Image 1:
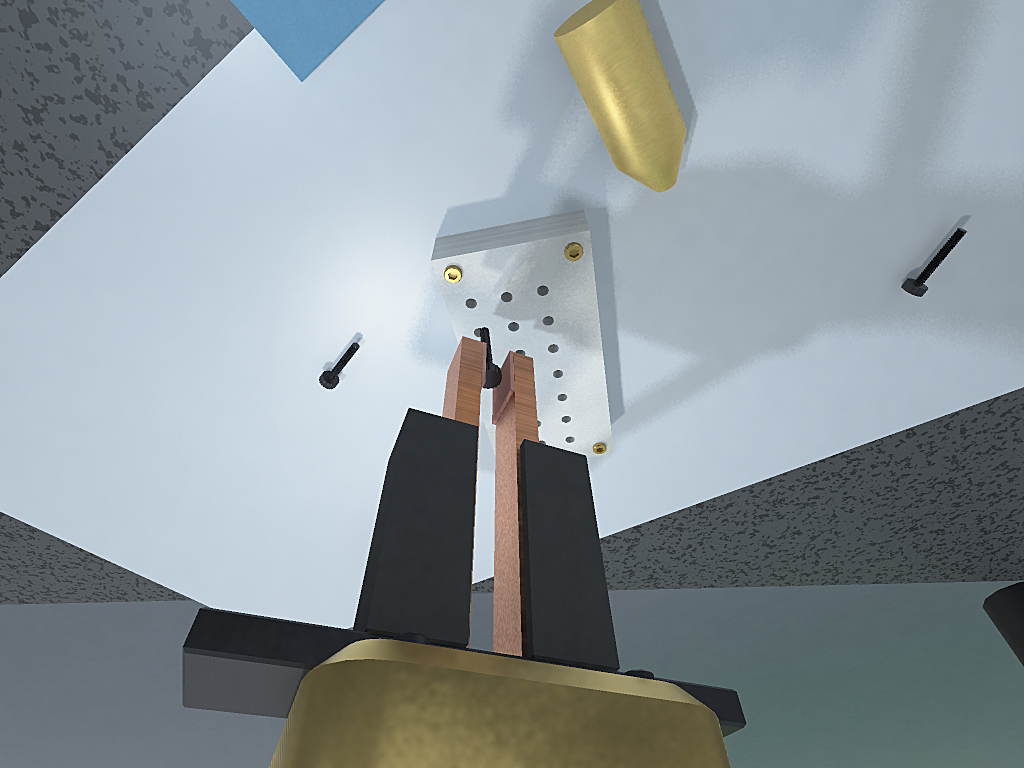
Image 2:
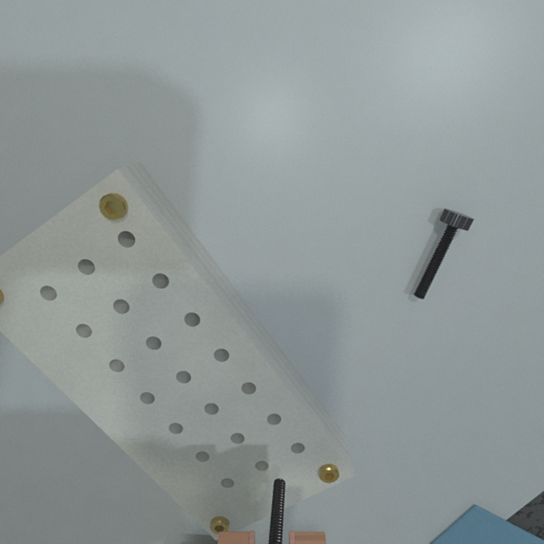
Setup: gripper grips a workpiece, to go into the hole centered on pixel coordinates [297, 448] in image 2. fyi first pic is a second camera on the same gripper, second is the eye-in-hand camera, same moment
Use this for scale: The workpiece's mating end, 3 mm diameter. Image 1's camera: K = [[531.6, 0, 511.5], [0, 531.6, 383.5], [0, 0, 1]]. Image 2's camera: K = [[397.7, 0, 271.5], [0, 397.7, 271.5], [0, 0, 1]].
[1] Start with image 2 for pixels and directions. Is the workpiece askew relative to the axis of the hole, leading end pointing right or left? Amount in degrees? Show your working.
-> Leading end at (279, 482)
10 mm back along its center line: (276, 521)
If it were straight, that would be at (280, 520)
The difference has a component of 3.7 px left
At about 4.52 px/mm, that's 3.7 / 4.52 = 0.8 mm
Its rear end leans asin(0.8 / 10) = 5° that way, so its leading end points right
Answer: 5° right

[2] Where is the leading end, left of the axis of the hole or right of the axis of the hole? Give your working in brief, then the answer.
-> Leading end at (279, 482), hole at (297, 448)
Gap along the axis ≈ 11.5 mm
Pushed straight in, it lands at (278, 446)
Its miss has a component of 18.8 px left
Scale that way ≈ 3.68 px/mm
Offset = 18.8 / 3.68 = 5.1 mm
Answer: Left

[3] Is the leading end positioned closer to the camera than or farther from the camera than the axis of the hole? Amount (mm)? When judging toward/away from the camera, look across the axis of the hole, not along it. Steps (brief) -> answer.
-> Image 2: leading end at (279, 482), hole at (297, 448)
Image 1: leading end at (484, 330), hole at (471, 303)
Let g be the gap along the axis, d the offset away from image 2's camera, and s the offset to the right in image 2
s ≈ -5.1 mm
In image 2 it looks 7.3 mm out along the axis: 0.71 g + 0.7 d + 0.02 s = 7.3
In image 1 it looks 7.9 mm out along the axis: 0.54 g - 0.82 d - 0.18 s = 7.9
Solving: g = 11.4 mm, d = -1.0 mm
Answer: 1.0 mm closer

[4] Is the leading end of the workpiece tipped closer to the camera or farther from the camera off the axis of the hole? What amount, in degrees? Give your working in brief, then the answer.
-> If it were straight, the workpiece would be seen about 49° from end-on
It's seen about 51° from end-on
Its rear end leans 51 - 49 = 2° farther from the camera, so its leading end points closer to the camera
Answer: 2° closer
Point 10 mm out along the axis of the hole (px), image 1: (469, 321)
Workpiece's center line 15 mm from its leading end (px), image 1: (487, 360)
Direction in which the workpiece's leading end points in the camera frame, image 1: [-0.10, -0.66, 0.75]
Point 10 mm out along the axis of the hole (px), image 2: (300, 479)
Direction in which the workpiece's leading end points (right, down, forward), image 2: [0.08, -0.38, 0.92]
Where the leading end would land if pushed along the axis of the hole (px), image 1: (485, 310)
